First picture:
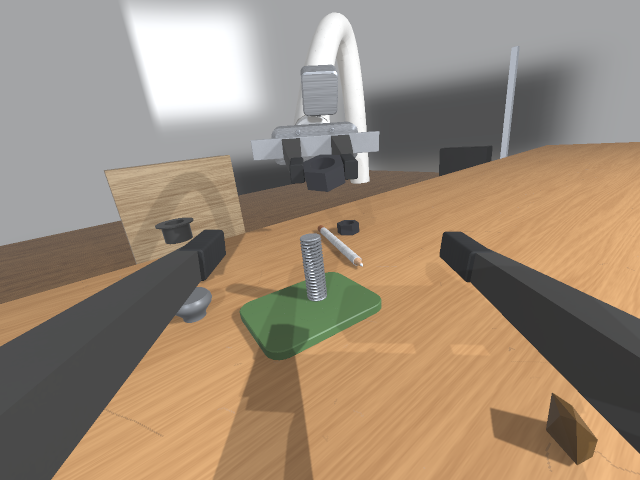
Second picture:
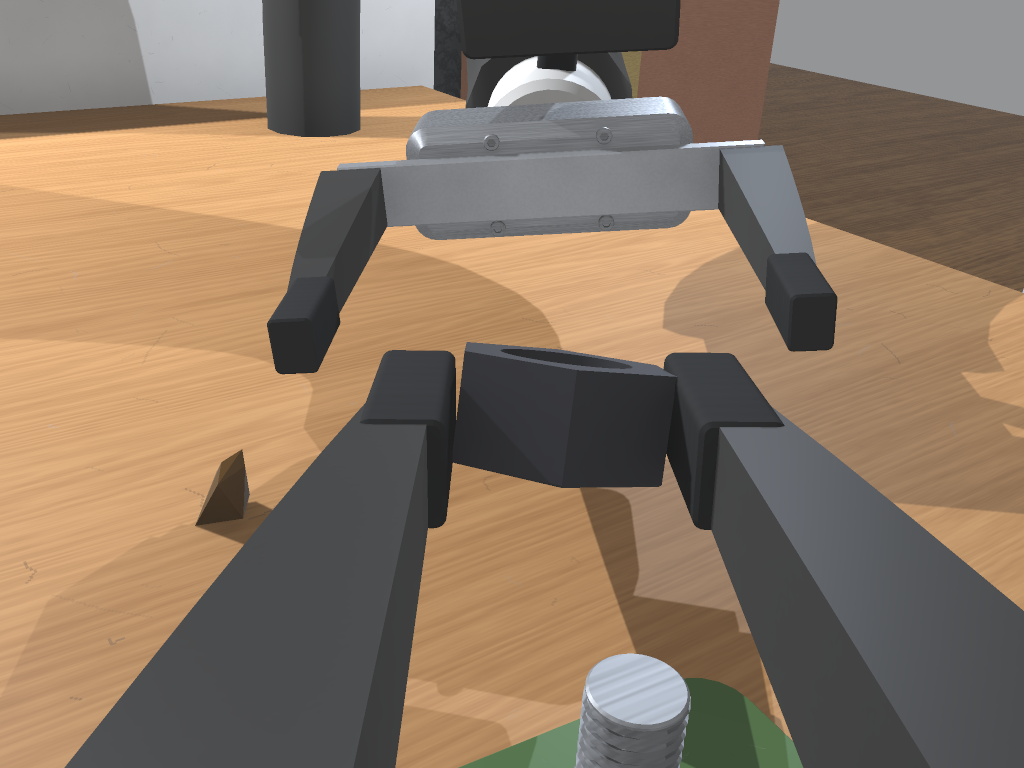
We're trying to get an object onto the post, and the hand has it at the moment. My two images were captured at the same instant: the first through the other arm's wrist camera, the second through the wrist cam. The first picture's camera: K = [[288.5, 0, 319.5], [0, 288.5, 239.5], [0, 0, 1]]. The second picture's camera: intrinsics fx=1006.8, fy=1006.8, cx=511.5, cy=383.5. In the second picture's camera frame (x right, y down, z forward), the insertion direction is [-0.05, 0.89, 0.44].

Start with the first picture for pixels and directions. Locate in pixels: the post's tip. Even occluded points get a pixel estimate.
(310, 236)
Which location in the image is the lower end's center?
(325, 181)
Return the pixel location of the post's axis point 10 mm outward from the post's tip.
(308, 223)
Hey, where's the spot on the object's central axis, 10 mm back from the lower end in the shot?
(323, 168)
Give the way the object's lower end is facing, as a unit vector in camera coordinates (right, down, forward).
[0.16, 0.75, 0.64]
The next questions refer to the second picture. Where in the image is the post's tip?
(637, 687)
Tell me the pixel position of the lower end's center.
(552, 463)
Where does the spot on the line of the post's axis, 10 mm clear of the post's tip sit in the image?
(645, 633)
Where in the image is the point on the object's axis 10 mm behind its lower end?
(562, 386)
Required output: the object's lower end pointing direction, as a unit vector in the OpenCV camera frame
[-0.12, 0.99, 0.11]
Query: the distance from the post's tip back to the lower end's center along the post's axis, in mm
38
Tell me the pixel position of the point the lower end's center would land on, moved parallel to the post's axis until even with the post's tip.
(534, 690)
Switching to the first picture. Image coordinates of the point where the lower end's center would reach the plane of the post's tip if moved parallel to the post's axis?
(330, 233)
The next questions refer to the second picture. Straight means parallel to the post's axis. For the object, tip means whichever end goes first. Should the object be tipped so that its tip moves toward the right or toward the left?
Its tip should move toward the right.
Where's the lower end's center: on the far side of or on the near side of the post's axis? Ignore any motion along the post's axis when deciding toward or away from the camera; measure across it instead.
near side
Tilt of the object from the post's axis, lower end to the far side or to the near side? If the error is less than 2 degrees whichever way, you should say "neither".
near side
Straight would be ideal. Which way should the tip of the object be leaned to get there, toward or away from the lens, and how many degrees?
Away from the lens, 20.4°
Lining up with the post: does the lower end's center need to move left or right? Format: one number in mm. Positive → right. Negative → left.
+15
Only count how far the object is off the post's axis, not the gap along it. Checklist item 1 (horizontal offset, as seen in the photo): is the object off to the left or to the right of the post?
Left
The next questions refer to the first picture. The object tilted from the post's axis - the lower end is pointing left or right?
right
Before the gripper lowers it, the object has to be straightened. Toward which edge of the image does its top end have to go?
Right
